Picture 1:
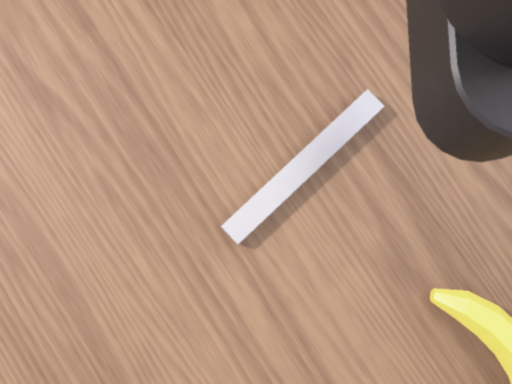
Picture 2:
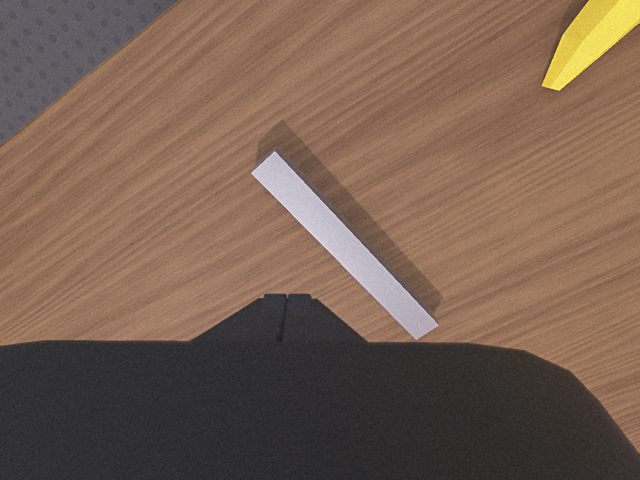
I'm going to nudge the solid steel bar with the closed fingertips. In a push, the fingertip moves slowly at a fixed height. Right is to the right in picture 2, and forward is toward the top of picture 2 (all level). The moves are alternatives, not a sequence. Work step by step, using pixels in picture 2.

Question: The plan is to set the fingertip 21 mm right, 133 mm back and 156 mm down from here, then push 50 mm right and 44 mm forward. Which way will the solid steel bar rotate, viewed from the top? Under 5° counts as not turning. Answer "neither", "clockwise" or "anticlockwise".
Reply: Center of mass: (352, 250)
Path: (337, 333) to (407, 284)
Looking along the push, its line passes 48 mm right of the center of mass.
Pushing on the right turns it counterclockwise.
Answer: anticlockwise

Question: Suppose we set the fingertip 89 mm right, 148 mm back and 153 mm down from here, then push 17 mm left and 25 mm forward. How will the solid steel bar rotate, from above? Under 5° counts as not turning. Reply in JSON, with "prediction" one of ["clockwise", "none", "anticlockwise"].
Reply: Center of mass: (352, 250)
Path: (424, 351) to (405, 325)
The line of the push goes through the center of mass.
That leaves almost no lever to turn it.
Answer: {"prediction": "none"}

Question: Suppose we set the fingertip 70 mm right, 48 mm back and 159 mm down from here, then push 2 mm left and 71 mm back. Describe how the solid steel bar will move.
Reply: Center of mass: (352, 250)
Path: (410, 231) to (399, 316)
Looking along the push, its line passes 39 mm left of the center of mass.
Pushing on the left turns it clockwise.
Answer: It slides, and turns clockwise by about 15° (seen from above).

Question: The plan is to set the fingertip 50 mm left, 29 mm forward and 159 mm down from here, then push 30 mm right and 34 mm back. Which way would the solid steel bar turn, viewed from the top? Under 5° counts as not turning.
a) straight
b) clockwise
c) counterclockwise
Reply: Center of mass: (352, 250)
Path: (225, 115) to (277, 170)
The line of the push goes through the center of mass.
That leaves almost no lever to turn it.
Answer: a
